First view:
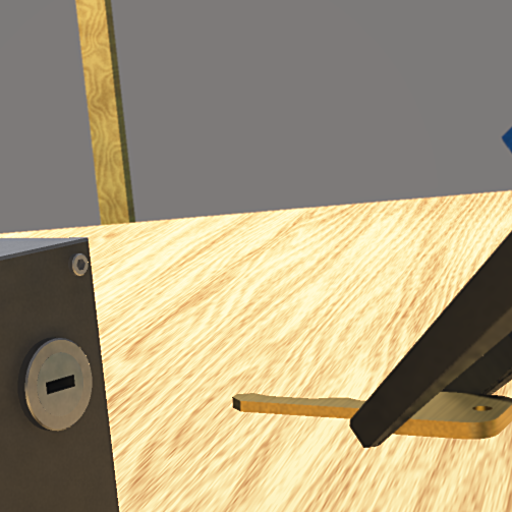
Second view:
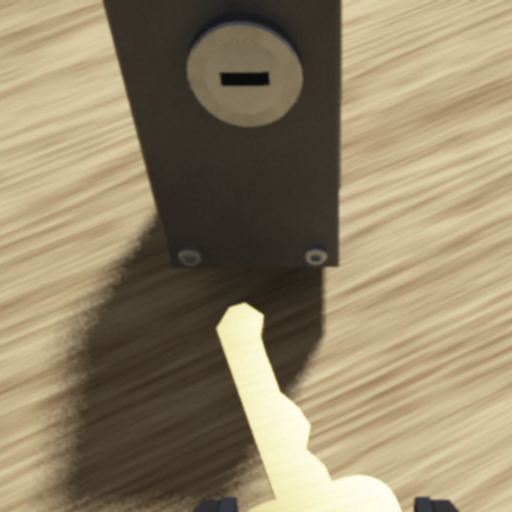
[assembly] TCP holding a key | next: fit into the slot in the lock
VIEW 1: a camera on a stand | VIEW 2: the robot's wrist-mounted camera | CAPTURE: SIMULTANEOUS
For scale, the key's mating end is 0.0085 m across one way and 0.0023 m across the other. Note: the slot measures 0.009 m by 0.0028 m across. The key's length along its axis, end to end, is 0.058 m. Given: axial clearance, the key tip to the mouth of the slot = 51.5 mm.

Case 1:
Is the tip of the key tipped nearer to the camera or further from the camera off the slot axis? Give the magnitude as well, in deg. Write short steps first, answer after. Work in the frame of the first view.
If it were straight, the key would be seen about 49° from end-on
It's seen about 68° from end-on
Its back end leans 68 - 49 = 19° further from the camera, so its tip points nearer to the camera
So: 19 deg nearer
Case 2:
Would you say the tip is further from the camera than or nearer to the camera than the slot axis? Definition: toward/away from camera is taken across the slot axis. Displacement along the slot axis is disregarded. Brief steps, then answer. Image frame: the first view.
The first view: tip at [234, 400], slot at [60, 384]
The second view: tip at [237, 309], slot at [244, 79]
Let g be the gap along the axis, d the offset away from the first view's camera, and s the offset downward in the first view
s ≈ 1.0 mm
In the first view it looks 36.4 mm out along the axis: 0.69 g + 0.72 d = 36.4
In the second view it looks 1.0 mm across the axis (right is positive): 0.99 d - 0.11 s = 1.0
Solving: g = 51.6 mm, d = 1.1 mm
So: further
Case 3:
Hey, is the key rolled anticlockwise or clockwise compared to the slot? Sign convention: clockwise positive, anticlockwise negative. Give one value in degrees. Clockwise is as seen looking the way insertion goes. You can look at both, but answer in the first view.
1
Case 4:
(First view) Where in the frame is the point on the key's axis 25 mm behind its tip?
[348, 408]
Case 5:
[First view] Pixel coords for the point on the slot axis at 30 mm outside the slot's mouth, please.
[156, 390]
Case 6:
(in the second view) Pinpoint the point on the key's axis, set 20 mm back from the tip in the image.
[276, 416]
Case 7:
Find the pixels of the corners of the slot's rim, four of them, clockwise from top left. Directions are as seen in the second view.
[219, 72], [268, 71], [270, 85], [221, 86]
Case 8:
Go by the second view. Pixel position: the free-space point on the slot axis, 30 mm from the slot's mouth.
[237, 202]
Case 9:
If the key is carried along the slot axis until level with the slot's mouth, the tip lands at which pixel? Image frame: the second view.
[249, 85]
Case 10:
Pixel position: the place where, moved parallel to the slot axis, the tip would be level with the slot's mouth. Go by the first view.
[63, 389]
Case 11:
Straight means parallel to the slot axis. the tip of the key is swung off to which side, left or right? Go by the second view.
left
